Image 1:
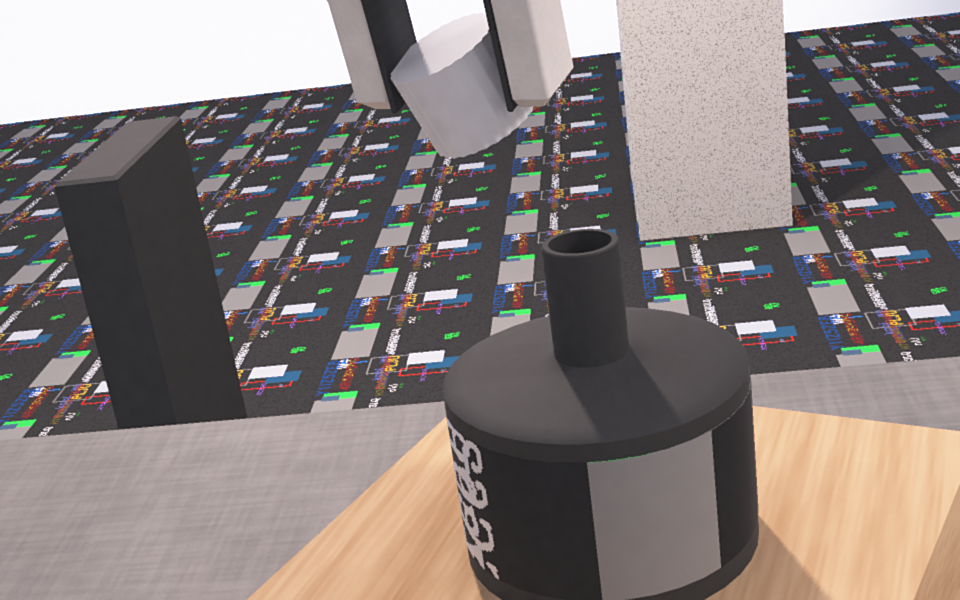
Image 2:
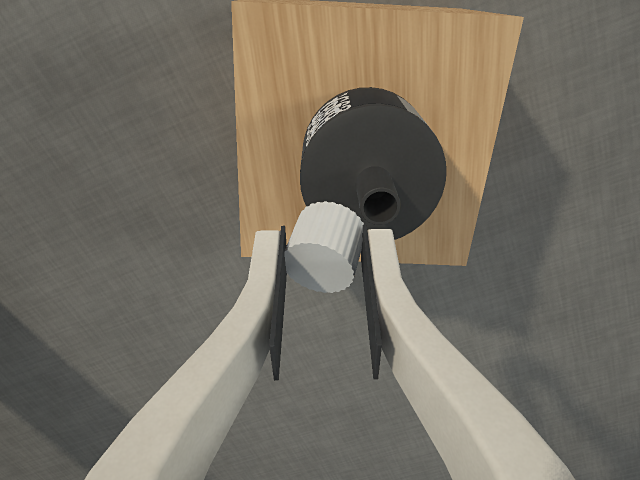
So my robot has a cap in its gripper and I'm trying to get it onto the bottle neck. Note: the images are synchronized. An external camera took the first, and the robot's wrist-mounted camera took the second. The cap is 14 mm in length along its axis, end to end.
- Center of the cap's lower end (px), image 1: (486, 122)
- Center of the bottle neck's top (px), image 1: (579, 241)
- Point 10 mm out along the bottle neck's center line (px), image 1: (573, 179)
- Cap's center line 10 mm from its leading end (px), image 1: (454, 69)
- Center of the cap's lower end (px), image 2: (331, 227)
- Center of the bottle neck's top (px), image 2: (380, 207)
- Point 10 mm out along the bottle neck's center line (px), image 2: (384, 222)
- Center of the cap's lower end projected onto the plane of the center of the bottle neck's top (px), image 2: (330, 199)
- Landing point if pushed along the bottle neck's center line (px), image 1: (500, 232)
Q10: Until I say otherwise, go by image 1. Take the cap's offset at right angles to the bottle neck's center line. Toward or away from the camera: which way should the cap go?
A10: Toward the camera
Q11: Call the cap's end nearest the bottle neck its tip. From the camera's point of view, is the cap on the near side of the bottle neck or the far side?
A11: The far side.
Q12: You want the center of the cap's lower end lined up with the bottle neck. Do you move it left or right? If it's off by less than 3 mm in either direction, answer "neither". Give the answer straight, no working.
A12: Right
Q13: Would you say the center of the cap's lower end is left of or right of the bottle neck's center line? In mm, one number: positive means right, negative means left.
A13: -12.1
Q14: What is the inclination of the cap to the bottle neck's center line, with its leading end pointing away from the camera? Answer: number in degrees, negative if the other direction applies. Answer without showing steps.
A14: 10
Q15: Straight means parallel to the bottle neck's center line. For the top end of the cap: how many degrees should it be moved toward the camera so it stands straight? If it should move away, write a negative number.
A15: -10°
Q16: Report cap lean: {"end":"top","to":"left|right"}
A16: {"end":"top","to":"left"}
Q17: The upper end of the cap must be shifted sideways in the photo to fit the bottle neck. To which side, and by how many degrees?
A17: Right, 22°
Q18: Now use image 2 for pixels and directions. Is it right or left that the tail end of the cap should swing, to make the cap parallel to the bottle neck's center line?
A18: Right
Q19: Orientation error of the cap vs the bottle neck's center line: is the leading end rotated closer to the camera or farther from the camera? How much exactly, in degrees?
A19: Closer, 16°
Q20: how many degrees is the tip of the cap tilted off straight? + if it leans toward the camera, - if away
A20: +16°
